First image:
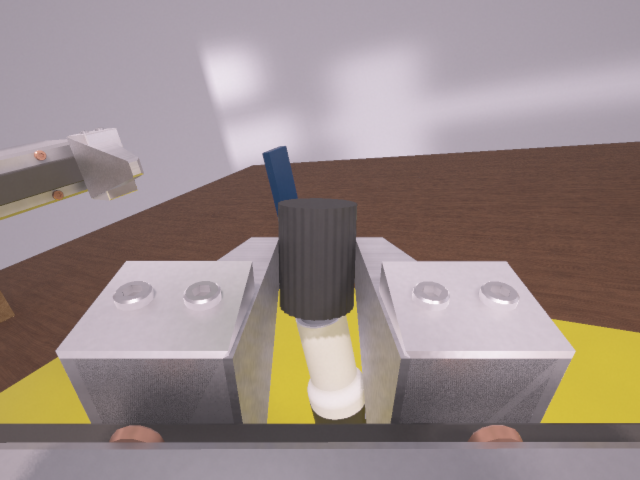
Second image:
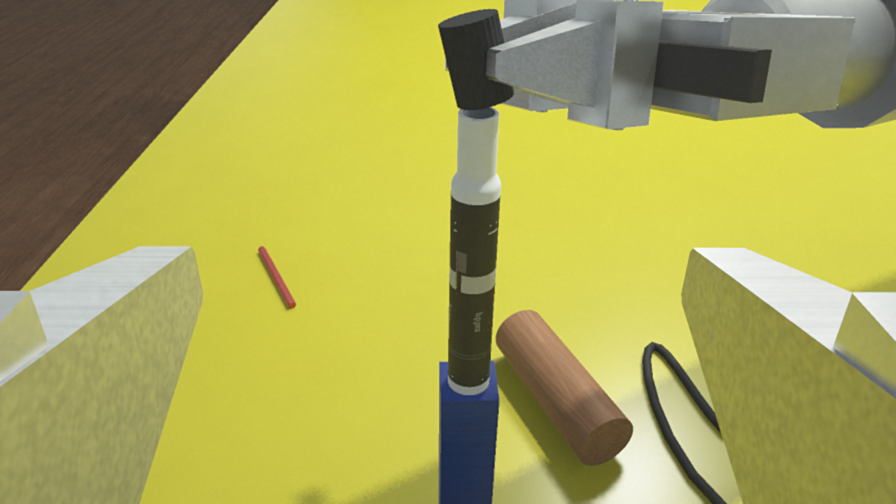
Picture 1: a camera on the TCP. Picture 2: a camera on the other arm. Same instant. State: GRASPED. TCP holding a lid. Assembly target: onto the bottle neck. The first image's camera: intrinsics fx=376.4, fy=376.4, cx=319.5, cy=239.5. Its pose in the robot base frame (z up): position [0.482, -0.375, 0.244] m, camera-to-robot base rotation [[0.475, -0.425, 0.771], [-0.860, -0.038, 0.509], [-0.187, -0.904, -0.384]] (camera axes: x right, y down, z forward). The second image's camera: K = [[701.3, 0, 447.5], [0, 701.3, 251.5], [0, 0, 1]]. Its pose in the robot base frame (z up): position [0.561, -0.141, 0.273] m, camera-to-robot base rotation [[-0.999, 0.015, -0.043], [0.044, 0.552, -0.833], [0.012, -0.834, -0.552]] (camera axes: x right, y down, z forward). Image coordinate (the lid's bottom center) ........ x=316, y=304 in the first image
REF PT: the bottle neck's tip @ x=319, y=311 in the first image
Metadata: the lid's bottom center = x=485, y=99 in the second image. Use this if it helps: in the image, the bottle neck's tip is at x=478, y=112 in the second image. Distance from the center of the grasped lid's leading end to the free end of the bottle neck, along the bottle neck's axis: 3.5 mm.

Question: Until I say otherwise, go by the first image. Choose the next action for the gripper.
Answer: Tilt the lid's rear end 12 deg to the left and 8 deg nearer to the camera, pivoting on its bottom. Move the lid 2 mm further from the camera. Then guide it straight on.
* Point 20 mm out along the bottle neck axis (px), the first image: x=302, y=234
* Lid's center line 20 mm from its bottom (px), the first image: x=317, y=217
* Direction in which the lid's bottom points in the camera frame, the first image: [-0.01, 0.97, 0.23]
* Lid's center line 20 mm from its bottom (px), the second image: x=470, y=29
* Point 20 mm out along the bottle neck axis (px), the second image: x=481, y=43
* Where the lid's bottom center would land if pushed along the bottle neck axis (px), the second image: x=484, y=111
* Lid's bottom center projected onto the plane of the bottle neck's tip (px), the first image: x=319, y=317
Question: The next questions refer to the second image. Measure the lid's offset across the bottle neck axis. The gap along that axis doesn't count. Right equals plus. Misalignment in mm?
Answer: 2 mm
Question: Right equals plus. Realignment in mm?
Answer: -2 mm
